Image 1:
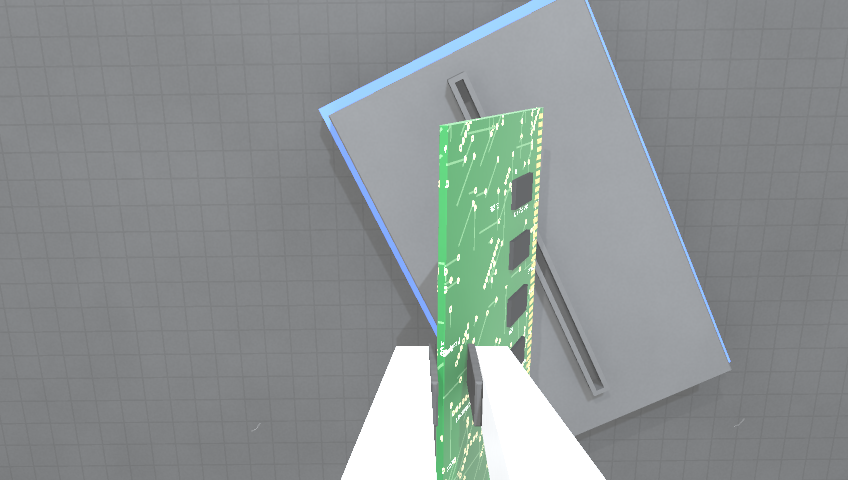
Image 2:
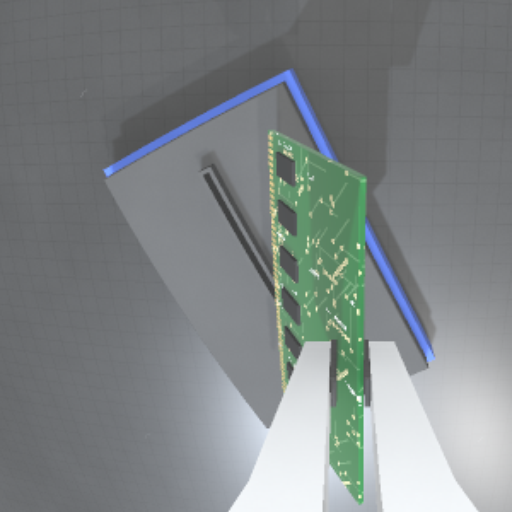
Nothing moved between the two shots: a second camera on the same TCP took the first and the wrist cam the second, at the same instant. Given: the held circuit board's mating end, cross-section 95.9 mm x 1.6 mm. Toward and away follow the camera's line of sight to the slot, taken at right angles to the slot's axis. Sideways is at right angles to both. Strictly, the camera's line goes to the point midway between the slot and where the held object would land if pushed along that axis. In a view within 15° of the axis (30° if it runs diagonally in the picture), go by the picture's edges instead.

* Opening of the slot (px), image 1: x=534, y=244
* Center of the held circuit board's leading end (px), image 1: x=531, y=291
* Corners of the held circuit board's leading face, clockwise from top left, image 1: x=536, y=117, x=543, y=117, x=526, y=443, x=520, y=442
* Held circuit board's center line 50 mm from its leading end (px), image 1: x=458, y=368
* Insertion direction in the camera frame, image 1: [0.00, -0.25, 0.97]
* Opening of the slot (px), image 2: x=276, y=296
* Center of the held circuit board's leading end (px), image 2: x=276, y=277
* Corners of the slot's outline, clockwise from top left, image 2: x=205, y=180, x=211, y=177, x=340, y=391, x=334, y=393
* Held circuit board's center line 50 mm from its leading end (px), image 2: x=344, y=356
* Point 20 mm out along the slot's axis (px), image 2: x=268, y=326
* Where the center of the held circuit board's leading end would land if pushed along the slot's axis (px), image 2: x=278, y=268
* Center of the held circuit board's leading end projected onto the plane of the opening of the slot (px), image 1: x=526, y=282
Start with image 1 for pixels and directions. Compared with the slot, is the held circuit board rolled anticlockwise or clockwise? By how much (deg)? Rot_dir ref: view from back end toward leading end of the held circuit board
Clockwise, 26°
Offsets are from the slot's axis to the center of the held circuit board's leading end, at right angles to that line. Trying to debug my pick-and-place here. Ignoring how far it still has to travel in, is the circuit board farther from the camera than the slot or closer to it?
Farther
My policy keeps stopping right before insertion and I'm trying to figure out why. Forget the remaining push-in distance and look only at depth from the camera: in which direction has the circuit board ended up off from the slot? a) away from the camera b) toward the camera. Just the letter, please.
a
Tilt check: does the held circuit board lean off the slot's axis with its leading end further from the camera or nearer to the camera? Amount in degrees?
Further, 15°
